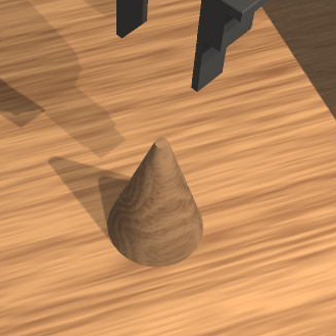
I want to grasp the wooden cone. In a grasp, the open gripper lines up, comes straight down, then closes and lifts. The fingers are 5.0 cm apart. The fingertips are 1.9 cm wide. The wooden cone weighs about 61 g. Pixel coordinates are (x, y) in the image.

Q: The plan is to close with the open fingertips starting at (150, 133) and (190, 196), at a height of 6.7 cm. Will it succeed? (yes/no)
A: yes
